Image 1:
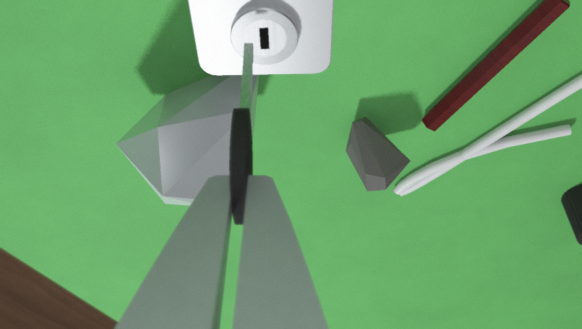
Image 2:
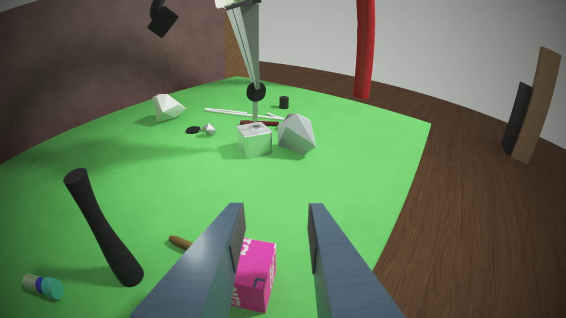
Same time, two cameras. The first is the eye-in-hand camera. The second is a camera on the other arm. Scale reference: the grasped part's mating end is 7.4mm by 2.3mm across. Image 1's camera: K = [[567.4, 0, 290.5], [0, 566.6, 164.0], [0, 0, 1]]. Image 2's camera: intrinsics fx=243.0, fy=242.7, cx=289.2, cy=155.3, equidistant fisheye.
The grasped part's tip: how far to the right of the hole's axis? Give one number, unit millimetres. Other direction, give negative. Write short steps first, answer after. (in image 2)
Tip at (255,122), hole at (256,126)
Gap along the axis ≈ 7.9 mm
Pushed straight in, it lands at (255,127)
Its miss has a component of 1.1 px to the left
Scale that way ≈ 0.71 px/mm
Offset = 1.1 / 0.71 = 1.5 mm
So: -1.5
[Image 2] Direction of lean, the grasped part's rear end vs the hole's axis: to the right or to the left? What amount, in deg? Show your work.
Tip at (255,122)
30 mm back along its center line: (255,101)
If it were straight, that would be at (254,101)
The difference has a component of 1.1 px to the right
At about 0.74 px/mm, that's 1.1 / 0.74 = 1.5 mm
Its rear end leans asin(1.5 / 30) = 3° that way, so its tip points to the left
So: 3° right
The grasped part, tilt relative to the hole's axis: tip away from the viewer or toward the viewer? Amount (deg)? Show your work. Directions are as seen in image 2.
If it were straight, the grasped part would be seen about 68° from end-on
It's seen about 69° from end-on
Its rear end leans 69 - 68 = 1° away from the viewer, so its tip points toward the viewer
So: 1° toward
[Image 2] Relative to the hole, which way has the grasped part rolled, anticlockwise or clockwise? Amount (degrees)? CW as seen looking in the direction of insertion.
1° clockwise
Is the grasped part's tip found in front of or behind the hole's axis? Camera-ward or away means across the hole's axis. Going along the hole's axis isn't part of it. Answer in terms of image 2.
in front
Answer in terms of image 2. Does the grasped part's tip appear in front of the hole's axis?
yes
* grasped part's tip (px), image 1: (249,46)
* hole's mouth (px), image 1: (264,38)
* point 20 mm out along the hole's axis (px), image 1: (262,81)
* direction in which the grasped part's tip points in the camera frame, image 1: [-0.01, -0.78, 0.62]
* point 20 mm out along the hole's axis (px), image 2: (255,113)
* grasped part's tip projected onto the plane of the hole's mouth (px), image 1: (250,29)
